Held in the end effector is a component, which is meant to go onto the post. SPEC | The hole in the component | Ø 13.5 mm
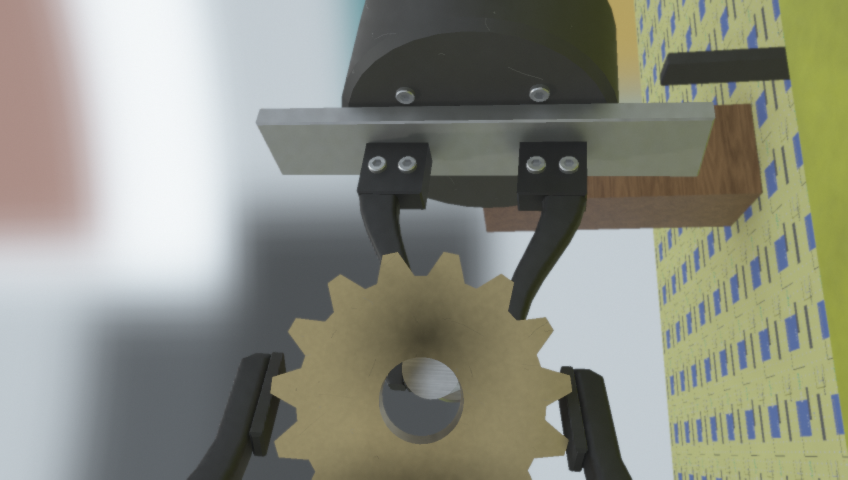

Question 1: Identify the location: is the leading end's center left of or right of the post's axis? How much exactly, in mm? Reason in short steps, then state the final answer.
Leading end at [421, 395], post at [431, 368]
Gap along the axis ≈ 6.8 mm
Pushed straight on, it lands at [428, 393]
Its miss has a component of 2.8 px left
Scale that way ≈ 5.44 px/mm
Offset = 2.8 / 5.44 = 0.5 mm
Answer: Left, 0.5 mm
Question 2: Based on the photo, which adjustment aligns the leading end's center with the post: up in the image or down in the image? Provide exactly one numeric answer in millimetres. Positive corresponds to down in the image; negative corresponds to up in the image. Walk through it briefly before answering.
Leading end at [421, 395], post at [431, 368]
Gap along the axis ≈ 6.8 mm
Pushed straight on, it lands at [428, 393]
Its miss has a component of 24.5 px down in the image
Scale that way ≈ 5.63 px/mm
Offset = 24.5 / 5.63 = 4.4 mm
Answer: -4.4
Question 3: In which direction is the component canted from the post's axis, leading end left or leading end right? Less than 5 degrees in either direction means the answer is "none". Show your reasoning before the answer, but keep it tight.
Leading end at [421, 395]
10 mm back along its center line: [421, 400]
If it were straight, that would be at [409, 399]
The difference has a component of 11.3 px right
At about 6.25 px/mm, that's 11.3 / 6.25 = 1.8 mm
Its back end leans asin(1.8 / 10) = 10° that way, so its leading end points left
Answer: Left
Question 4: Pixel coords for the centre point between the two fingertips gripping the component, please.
[421, 369]
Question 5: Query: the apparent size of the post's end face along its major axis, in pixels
61 px
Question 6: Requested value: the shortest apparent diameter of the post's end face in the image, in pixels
58 px
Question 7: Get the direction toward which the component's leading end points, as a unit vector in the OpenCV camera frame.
[0.00, 0.14, 0.99]
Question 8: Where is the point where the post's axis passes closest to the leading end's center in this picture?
[424, 369]
